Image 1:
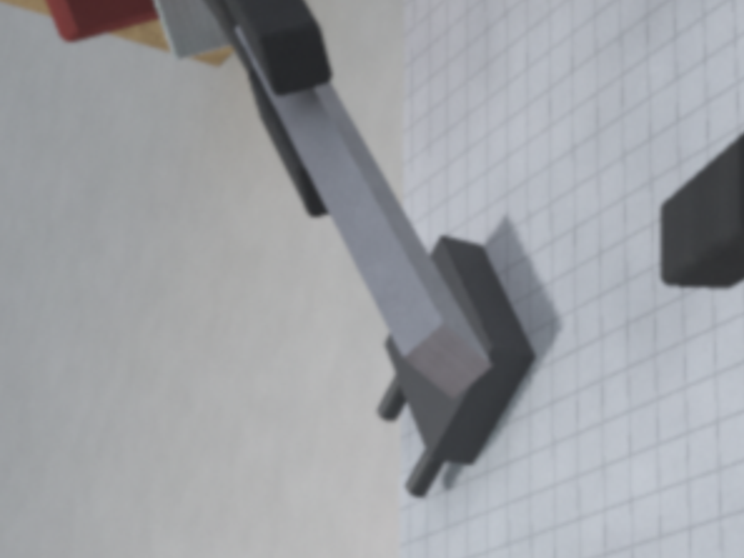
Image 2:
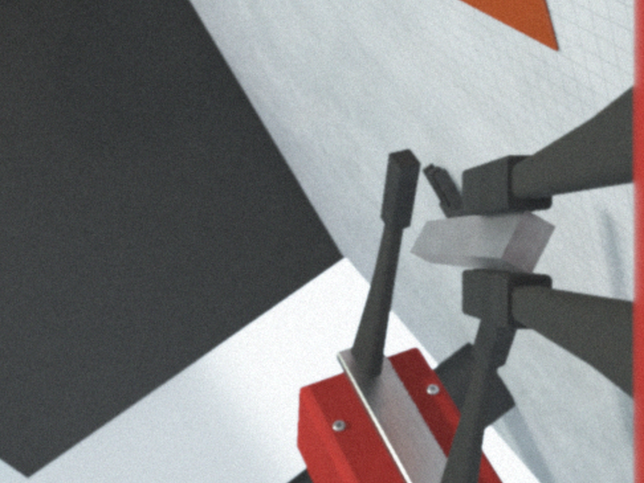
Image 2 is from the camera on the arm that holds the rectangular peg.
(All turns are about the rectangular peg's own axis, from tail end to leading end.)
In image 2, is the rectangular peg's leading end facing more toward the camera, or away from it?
away
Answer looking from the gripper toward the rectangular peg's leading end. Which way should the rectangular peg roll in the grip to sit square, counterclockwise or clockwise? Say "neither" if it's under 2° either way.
counterclockwise
